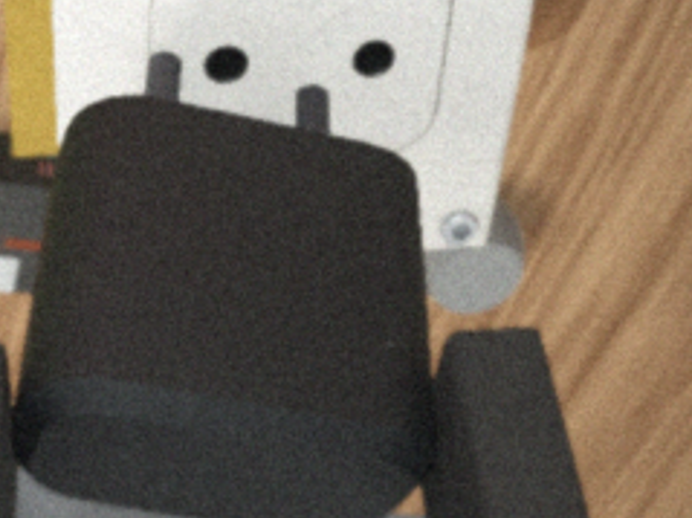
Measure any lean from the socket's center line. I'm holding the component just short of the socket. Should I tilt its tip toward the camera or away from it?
Away from the camera.

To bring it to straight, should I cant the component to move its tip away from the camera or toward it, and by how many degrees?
Tip away from the camera, 10°

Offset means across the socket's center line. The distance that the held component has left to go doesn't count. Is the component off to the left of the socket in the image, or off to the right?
It's off to the left.

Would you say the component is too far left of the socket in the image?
Yes

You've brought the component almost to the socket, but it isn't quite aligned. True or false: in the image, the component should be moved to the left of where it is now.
False

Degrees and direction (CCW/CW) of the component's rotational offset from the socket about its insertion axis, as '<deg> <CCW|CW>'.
13 CW

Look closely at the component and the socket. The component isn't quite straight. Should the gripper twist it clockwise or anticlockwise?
anticlockwise

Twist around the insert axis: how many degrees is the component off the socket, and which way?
13°, clockwise

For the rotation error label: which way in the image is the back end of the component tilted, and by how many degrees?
Left, 12°

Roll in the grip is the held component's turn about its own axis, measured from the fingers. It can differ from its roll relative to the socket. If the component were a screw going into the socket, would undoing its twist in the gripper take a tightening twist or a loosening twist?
It would take a loosening twist of 13 degrees.

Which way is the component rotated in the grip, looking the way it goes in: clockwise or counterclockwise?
clockwise

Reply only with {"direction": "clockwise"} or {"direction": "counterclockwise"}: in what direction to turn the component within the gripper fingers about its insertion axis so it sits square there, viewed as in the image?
{"direction": "counterclockwise"}
